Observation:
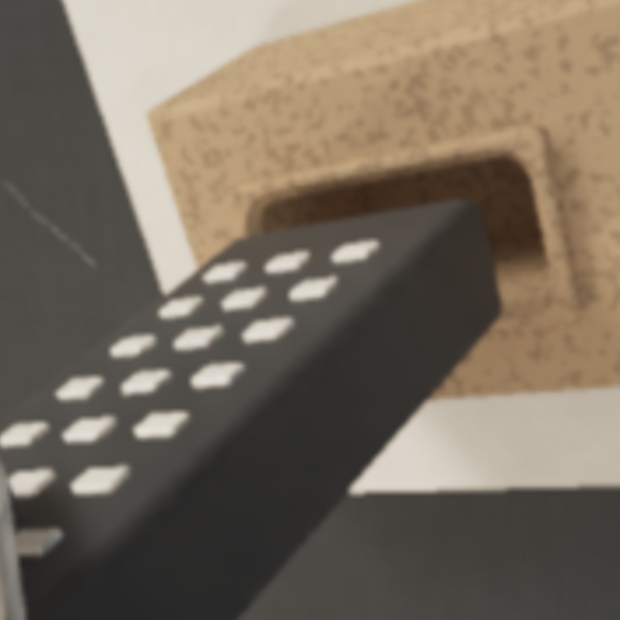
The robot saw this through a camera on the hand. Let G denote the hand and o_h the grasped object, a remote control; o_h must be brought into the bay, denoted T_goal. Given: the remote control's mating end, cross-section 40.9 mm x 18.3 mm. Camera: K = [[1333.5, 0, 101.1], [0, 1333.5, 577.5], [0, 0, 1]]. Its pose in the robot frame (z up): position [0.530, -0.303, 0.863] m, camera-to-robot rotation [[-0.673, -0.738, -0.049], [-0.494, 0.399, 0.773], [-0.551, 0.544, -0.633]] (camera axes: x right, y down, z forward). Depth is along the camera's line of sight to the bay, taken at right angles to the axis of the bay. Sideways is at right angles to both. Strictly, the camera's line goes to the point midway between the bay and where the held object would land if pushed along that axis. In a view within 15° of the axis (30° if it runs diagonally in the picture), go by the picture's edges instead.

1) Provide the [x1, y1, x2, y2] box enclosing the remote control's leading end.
[229, 198, 504, 345]
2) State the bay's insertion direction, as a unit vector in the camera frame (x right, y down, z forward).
[0.55, -0.54, 0.63]
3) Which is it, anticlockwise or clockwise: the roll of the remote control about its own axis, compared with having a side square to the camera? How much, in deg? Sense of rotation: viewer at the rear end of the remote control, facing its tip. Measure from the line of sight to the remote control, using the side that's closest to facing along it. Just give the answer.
Clockwise, 31°
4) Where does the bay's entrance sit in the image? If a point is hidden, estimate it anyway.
(392,253)
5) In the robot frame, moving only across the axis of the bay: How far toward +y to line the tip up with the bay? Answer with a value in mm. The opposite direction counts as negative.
-1.4
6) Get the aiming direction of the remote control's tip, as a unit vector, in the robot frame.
[0.00, 0.00, -1.00]
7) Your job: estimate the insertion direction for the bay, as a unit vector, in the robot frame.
[0.00, 0.00, -1.00]
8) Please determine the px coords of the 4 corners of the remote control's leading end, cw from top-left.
(229,241), (477,198), (504,318), (262,345)
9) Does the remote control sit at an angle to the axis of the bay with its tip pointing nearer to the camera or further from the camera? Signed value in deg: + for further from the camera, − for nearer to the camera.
0
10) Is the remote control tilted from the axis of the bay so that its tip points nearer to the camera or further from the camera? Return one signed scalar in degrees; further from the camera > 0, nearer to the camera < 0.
0
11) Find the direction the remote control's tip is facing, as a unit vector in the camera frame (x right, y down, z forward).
[0.55, -0.54, 0.64]
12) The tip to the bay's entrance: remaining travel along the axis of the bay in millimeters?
8.2 mm
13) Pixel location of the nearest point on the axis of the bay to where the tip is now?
(369,275)
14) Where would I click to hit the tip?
(360,278)
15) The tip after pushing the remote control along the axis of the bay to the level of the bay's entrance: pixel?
(383,256)
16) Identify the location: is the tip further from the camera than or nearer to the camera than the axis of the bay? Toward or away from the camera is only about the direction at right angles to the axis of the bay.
Further
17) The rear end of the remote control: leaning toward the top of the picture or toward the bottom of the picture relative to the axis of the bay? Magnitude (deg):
0°
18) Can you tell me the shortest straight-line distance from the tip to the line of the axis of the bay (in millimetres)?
1.6 mm
